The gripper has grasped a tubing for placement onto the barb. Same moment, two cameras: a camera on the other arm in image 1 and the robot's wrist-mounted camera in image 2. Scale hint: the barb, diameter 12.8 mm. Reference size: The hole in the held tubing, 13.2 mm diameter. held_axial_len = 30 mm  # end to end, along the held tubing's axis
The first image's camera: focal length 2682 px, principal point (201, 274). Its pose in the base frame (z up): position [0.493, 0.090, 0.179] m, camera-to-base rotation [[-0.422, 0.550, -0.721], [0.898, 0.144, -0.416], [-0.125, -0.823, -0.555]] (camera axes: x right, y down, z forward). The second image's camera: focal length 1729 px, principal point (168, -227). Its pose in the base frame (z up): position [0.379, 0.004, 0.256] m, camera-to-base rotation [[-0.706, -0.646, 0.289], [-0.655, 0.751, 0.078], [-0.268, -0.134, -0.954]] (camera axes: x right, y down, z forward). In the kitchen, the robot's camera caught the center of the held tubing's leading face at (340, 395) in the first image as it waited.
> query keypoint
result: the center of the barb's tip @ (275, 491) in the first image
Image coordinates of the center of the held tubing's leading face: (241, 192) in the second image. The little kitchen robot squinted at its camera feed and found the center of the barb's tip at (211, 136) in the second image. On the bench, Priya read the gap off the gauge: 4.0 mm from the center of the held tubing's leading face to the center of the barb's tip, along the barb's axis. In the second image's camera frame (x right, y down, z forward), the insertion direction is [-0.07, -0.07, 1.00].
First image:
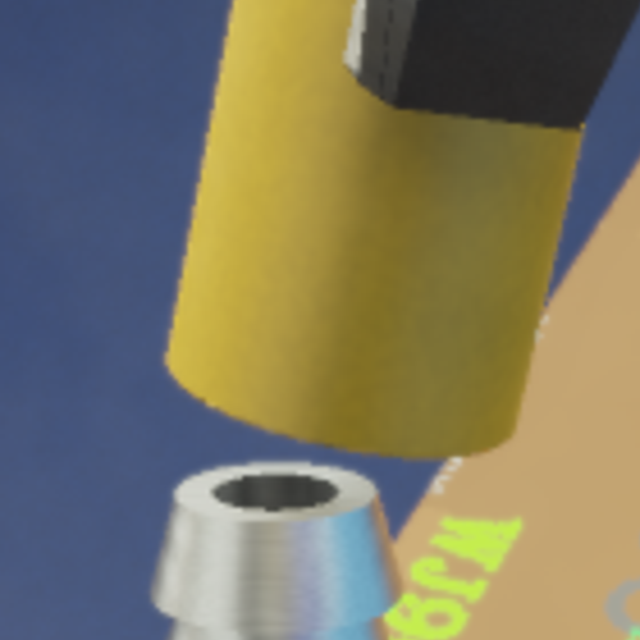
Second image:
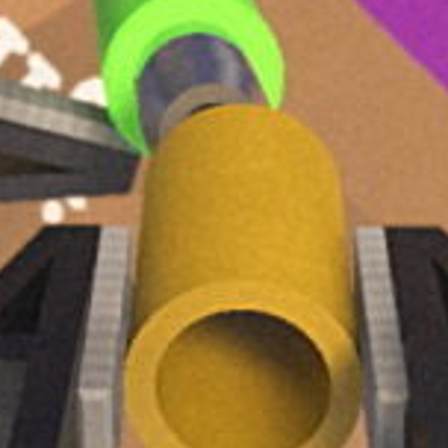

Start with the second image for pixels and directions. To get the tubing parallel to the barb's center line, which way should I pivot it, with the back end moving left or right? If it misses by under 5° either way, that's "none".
right

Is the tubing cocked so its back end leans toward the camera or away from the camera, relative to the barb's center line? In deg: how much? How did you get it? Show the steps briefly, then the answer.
Leading end at (241, 192)
30 mm back along its center line: (243, 384)
If it were straight, that would be at (285, 316)
The difference has a component of 53.8 px away from the camera
At about 12.97 px/mm, that's 53.8 / 12.97 = 4.1 mm
Its back end leans asin(4.1 / 30) = 8° that way, so its leading end points toward the camera
Answer: away, 8°

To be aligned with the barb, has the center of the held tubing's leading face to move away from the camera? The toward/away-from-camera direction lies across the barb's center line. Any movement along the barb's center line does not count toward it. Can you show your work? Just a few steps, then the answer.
The second image: leading end at (241, 192), barb at (211, 136)
The first image: leading end at (340, 395), barb at (275, 491)
Let g be the gap along the axis, d the offset away from the second image's camera, and s the offset to the right in the second image
s ≈ 0.9 mm
In the second image it looks 5.7 mm out along the axis: 0.28 g + 0.96 d - 0.01 s = 5.7
In the first image it looks 4.8 mm out along the axis: 0.96 g + 0.17 d + 0.24 s = 4.8
Solving: g = 3.9 mm, d = 4.8 mm
Answer: no
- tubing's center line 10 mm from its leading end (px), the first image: (379, 206)
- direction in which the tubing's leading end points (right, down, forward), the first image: [-0.18, 0.95, 0.26]
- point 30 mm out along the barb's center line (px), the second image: (247, 243)
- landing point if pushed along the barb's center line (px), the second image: (237, 179)
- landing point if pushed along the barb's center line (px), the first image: (341, 471)
